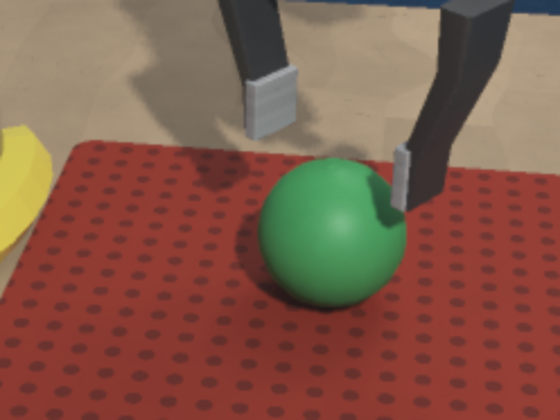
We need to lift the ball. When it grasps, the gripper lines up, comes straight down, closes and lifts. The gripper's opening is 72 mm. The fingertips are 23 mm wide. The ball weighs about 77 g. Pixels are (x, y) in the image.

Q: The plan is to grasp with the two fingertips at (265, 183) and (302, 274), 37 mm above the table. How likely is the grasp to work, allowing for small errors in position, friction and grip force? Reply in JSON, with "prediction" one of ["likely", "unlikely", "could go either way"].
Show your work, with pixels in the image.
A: Way in: clear.
The fingers overlap it by 24 mm from their tips.
Width at the pads: 56 mm
Once gripped, the pads press on it about 20° from head-on.
Weight: about 77 g
Center of mass: (331, 232), 20 mm horizontally from the middle of where it's gripped
The pads can hold that.
Answer: {"prediction": "likely"}
